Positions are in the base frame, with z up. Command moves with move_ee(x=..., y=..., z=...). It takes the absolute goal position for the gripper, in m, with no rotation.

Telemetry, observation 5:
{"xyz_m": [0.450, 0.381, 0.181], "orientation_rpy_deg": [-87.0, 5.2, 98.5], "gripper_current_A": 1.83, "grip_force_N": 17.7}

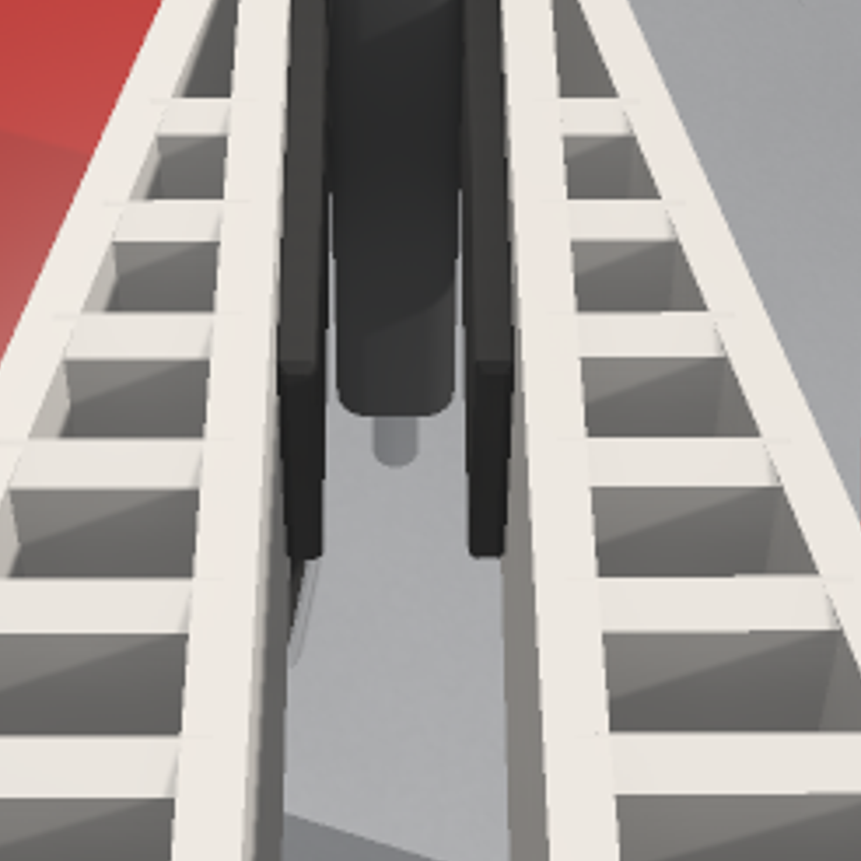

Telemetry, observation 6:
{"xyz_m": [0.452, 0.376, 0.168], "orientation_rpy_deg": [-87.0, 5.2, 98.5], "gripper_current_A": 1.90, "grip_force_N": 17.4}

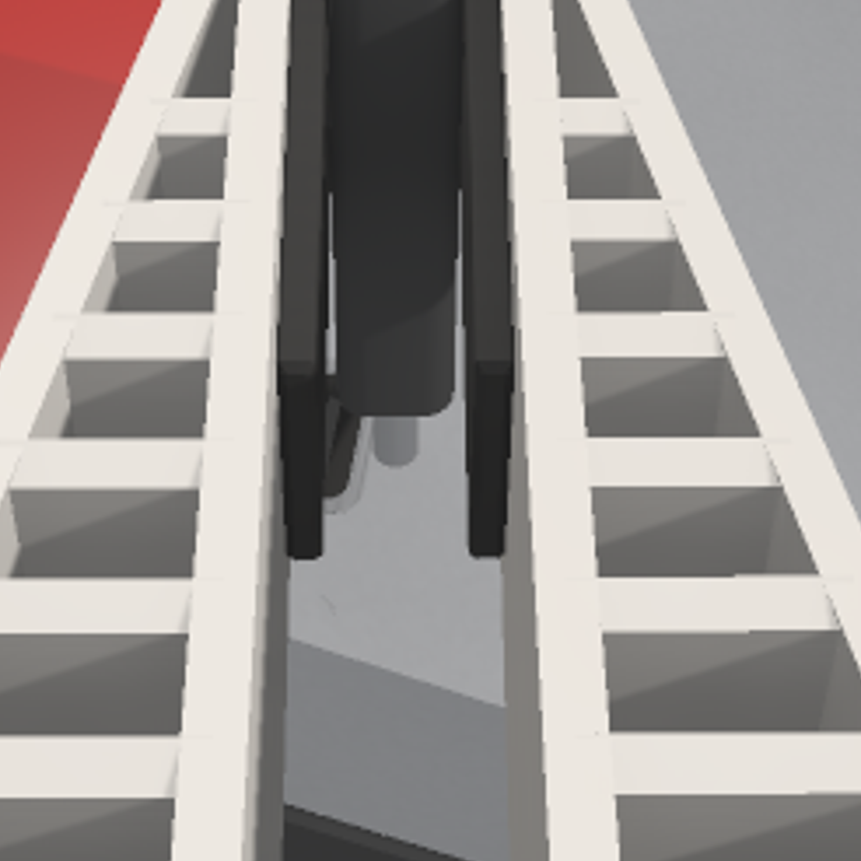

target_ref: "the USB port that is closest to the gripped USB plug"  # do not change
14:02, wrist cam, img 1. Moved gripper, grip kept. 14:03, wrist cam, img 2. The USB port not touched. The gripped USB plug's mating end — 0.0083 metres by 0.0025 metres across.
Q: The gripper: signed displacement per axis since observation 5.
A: [0.002, -0.005, -0.013]

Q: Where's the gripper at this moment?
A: [0.452, 0.376, 0.168]
